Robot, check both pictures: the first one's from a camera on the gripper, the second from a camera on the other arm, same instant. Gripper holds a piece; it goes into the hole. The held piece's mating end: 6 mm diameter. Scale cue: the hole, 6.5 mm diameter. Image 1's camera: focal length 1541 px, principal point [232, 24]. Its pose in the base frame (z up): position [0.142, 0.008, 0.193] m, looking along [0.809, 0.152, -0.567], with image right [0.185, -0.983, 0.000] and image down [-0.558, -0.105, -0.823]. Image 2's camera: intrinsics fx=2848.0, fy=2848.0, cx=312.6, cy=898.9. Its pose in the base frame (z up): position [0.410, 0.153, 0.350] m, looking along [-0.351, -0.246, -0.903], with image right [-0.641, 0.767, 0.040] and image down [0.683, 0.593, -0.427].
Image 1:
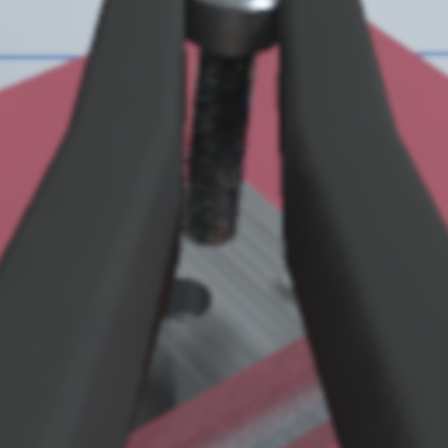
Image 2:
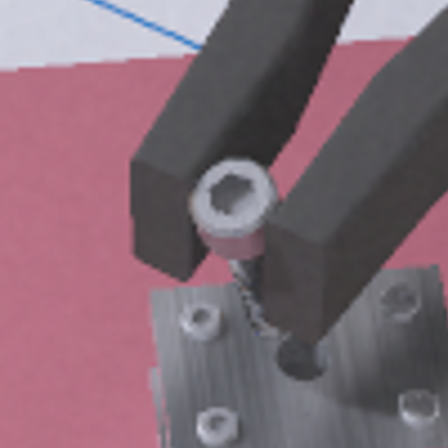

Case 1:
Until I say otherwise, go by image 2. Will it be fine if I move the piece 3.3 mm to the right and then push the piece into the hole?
Not yet. Swing the piece's tail end 11° to the right and 9° further from the camera, pivoting on its lower end. Then make that move, and guide it straight in.

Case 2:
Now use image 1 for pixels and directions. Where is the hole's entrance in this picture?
[181, 299]

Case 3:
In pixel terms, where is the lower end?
[207, 233]

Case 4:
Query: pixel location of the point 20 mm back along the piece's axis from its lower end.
[228, 51]

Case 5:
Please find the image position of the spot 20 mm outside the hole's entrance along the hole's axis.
[177, 147]

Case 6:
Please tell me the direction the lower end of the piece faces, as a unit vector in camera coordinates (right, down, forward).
[-0.10, 0.93, 0.37]

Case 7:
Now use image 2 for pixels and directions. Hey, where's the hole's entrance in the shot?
[303, 357]

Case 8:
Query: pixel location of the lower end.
[276, 318]

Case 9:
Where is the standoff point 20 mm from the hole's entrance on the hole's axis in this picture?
[310, 248]

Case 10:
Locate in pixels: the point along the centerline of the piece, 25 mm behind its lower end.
[235, 204]

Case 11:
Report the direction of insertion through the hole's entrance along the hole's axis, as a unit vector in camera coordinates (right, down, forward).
[-0.04, 0.43, 0.90]

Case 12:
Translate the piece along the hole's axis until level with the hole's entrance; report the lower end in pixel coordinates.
[275, 358]

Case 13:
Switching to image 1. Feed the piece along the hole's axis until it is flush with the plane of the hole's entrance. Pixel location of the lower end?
[208, 287]
